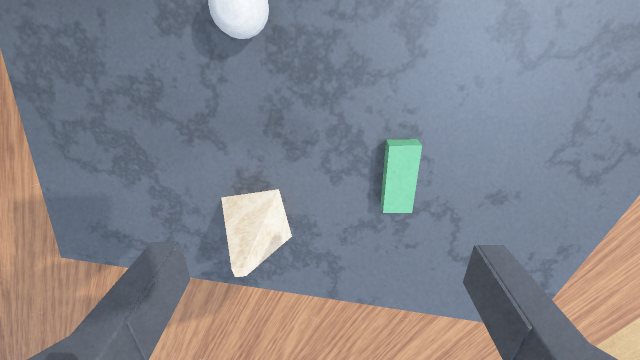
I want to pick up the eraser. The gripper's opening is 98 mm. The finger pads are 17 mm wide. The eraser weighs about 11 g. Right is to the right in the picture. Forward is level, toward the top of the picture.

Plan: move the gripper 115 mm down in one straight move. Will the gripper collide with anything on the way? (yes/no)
yes

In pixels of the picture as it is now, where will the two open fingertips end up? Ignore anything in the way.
(255, 141) and (397, 142)
